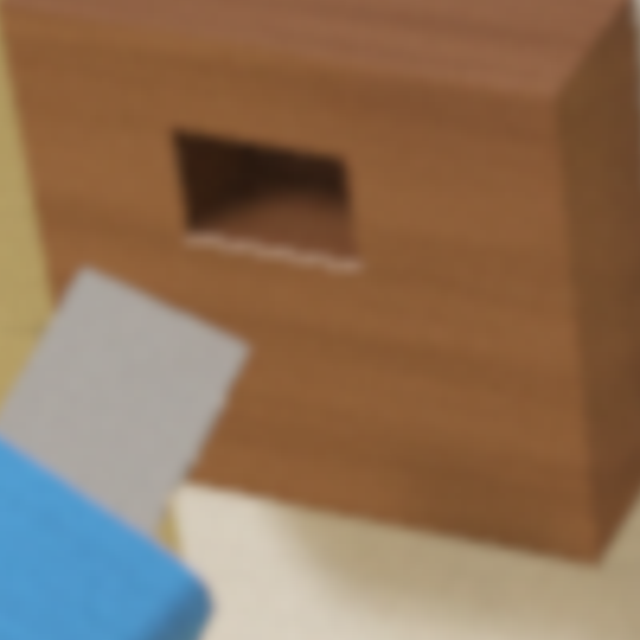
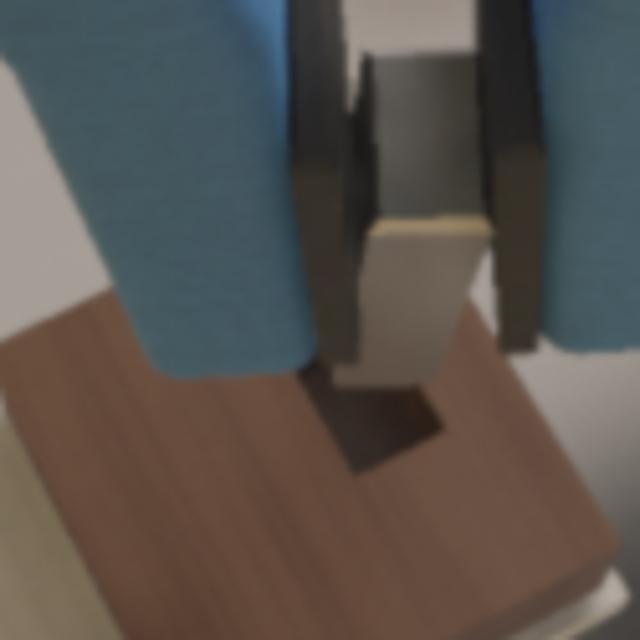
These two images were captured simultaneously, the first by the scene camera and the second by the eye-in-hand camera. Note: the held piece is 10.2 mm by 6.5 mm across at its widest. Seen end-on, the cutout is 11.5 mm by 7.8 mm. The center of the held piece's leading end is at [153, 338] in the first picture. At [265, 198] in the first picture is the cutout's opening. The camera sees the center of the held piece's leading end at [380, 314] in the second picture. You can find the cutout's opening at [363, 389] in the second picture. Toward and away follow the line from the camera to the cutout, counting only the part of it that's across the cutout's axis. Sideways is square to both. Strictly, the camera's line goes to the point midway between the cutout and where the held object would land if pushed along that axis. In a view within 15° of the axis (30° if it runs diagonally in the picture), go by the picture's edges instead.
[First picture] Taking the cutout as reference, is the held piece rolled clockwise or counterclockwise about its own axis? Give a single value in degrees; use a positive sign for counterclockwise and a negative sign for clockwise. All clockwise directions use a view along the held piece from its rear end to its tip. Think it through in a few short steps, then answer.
Across its tip, its midline runs from [81, 304] to [225, 373]
Matched to the cutout, that would run from [79, 331] to [228, 346]
So it's rolled about 26° clockwise
So: -26

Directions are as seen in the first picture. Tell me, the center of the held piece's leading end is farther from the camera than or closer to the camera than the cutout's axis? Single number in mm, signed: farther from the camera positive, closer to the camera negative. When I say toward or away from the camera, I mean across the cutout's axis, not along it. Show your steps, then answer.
The first picture: tip at [153, 338], cutout at [265, 198]
The second picture: tip at [380, 314], cutout at [363, 389]
Let g be the gap along the axis, d the offset away from the first picture's camera, and s the offset to the right in the first picture
s ≈ 0.0 mm
In the first picture it looks 10.2 mm out along the axis: 0.69 g + 0.72 d = 10.2
In the second picture it looks 0.9 mm across the axis (right is positive): -1.0 d - 0.08 s = 0.9
Solving: g = 15.7 mm, d = -0.9 mm
So: -0.9

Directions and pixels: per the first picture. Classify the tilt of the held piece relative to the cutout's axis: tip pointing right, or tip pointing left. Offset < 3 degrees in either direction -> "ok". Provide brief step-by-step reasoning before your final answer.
Tip at [153, 338]
10 mm back along its center line: [93, 448]
If it were straight, that would be at [71, 440]
The difference has a component of 21.6 px right
At about 18.28 px/mm, that's 21.6 / 18.28 = 1.2 mm
Its rear end leans asin(1.2 / 10) = 7° that way, so its tip points left
So: Left

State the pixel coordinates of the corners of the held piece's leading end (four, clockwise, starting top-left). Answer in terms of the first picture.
[93, 272], [239, 342], [212, 403], [68, 335]

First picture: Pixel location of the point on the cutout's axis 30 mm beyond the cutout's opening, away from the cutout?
[27, 494]

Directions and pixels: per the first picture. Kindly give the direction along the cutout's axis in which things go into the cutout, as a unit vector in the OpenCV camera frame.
[0.33, -0.61, 0.72]

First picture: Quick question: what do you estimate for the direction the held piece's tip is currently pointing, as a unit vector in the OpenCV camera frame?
[0.21, -0.65, 0.73]

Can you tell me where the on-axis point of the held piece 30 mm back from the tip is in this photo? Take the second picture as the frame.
[417, 178]

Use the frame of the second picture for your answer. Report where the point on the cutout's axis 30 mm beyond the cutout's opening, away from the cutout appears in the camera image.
[374, 226]

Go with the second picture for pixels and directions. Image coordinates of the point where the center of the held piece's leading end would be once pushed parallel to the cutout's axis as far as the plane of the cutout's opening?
[374, 392]

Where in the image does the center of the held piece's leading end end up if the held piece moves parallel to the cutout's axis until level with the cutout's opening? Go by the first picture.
[272, 190]
